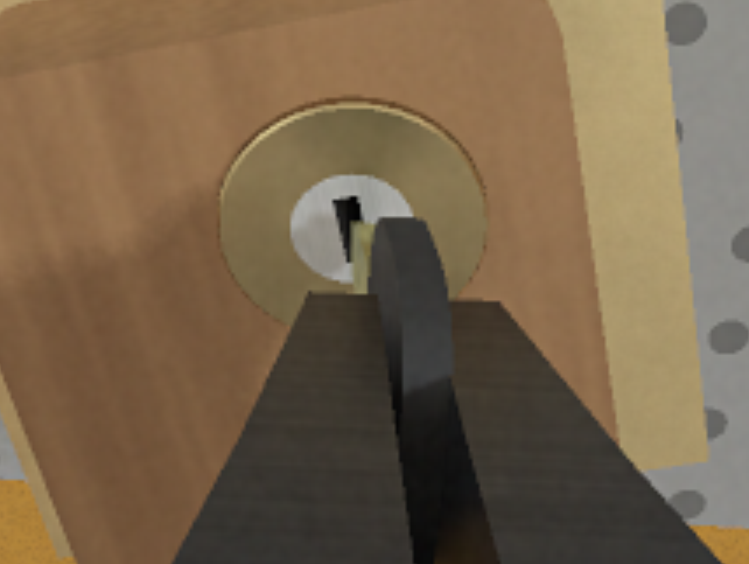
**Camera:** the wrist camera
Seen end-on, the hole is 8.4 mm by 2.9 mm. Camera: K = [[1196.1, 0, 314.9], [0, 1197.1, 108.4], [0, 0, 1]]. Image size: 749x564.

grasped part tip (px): [363, 232]
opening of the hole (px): [352, 229]
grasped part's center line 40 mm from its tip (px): [407, 416]
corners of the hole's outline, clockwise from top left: [332, 199], [357, 195], [372, 258], [347, 262]
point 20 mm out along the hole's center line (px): [353, 333]
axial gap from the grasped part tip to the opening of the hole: 2.9 mm
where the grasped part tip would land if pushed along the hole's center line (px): [363, 218]
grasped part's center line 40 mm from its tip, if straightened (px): [370, 487]
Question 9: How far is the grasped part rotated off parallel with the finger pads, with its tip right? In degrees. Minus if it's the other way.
-3
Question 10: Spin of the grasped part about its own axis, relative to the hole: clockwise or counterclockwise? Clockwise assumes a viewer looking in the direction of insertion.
clockwise
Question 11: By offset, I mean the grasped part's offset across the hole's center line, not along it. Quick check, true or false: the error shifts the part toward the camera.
True
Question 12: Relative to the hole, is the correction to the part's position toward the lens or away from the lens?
Away from the lens
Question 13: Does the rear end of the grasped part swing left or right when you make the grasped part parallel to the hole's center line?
left
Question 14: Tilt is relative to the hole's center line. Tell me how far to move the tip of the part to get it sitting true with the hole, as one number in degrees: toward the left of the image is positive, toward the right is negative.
-4°
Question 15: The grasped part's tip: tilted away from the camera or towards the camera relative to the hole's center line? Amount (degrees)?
away, 9°
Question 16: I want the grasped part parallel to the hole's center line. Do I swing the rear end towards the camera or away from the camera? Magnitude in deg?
away, 9°
